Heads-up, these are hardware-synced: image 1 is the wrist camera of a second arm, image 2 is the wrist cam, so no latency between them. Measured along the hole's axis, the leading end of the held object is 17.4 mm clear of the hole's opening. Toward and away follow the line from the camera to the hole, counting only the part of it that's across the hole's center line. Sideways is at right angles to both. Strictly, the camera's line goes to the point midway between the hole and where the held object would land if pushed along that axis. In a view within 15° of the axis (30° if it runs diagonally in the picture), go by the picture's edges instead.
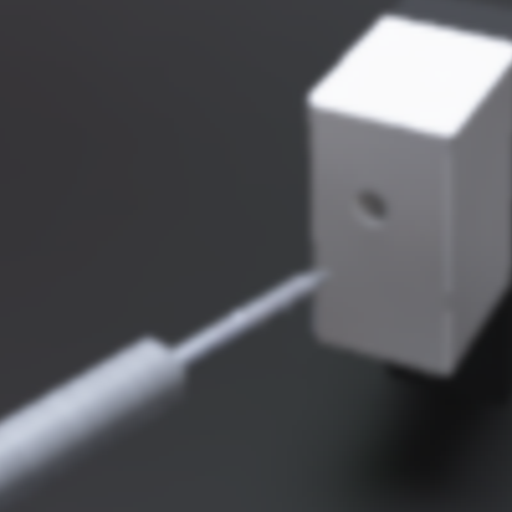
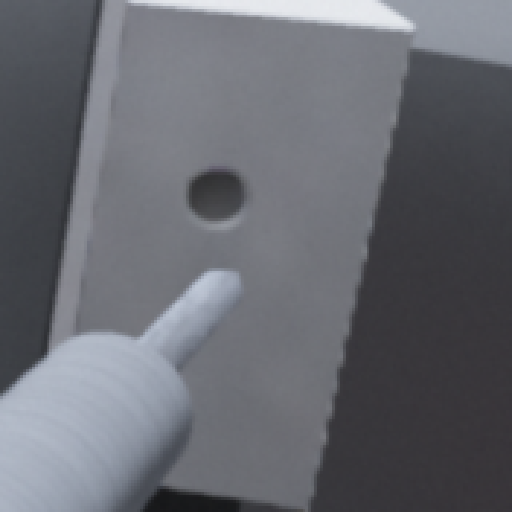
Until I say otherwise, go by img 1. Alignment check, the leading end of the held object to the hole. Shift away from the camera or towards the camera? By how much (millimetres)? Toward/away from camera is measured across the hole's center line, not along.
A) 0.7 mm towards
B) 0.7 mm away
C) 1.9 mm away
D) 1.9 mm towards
D
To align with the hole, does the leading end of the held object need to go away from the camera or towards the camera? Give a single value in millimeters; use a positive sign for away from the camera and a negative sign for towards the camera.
-1.9
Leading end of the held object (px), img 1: [328, 272]
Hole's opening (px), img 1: [371, 208]
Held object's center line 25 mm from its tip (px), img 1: [217, 338]
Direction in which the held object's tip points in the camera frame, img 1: [0.65, -0.39, 0.65]
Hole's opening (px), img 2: [216, 198]
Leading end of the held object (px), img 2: [235, 274]
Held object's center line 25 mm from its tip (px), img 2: [158, 357]
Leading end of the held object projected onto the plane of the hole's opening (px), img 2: [212, 218]
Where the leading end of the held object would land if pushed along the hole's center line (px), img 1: [371, 218]
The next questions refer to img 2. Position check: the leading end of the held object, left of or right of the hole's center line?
Left
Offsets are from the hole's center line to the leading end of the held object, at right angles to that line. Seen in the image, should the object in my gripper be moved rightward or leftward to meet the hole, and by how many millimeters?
Rightward, 1.1 mm
